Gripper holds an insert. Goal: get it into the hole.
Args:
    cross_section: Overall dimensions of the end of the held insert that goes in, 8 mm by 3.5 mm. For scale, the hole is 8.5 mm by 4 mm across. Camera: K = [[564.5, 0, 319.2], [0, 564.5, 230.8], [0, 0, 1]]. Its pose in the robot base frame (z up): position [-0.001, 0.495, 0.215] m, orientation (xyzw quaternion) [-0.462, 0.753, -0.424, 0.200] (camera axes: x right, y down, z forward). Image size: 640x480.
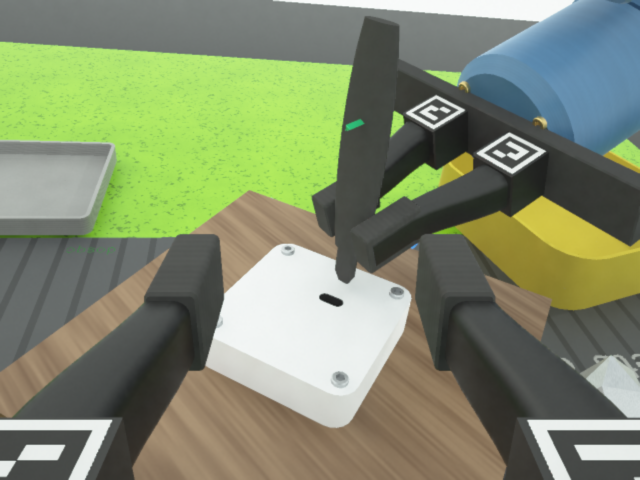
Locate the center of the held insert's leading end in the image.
(343, 280)

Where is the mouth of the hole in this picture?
(331, 299)

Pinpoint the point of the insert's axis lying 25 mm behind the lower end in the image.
(352, 221)

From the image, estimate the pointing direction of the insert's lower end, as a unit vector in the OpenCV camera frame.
[-0.09, 0.82, 0.56]

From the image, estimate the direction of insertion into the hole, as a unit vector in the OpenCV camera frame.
[-0.09, 0.82, 0.56]

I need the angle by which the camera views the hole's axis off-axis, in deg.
49

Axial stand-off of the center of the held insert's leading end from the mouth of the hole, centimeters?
0.23 cm

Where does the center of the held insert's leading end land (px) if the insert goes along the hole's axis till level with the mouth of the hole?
(342, 285)

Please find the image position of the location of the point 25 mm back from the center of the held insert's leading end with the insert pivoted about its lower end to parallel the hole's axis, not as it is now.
(352, 221)

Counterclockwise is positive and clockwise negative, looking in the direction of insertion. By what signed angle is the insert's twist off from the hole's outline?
-13°

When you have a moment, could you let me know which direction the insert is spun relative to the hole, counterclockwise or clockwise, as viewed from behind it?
Clockwise

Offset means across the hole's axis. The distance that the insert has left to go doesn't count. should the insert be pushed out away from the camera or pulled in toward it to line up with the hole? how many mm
pulled in toward the camera, 8.5 mm

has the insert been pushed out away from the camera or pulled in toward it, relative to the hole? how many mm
pushed out away from the camera, 8.5 mm

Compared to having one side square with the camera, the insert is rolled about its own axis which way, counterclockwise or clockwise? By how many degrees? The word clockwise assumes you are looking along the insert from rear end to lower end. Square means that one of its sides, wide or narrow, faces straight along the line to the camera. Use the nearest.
33 deg clockwise

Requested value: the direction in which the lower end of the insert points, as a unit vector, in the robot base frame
[0.00, 0.00, -1.00]

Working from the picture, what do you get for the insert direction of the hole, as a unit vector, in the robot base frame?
[0.00, 0.00, -1.00]

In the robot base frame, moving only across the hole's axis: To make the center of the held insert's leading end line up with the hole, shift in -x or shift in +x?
-x

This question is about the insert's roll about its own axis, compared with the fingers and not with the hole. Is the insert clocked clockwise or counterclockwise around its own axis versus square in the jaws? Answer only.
counterclockwise

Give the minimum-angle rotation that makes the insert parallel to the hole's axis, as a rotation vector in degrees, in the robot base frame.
[0, 0, 0]
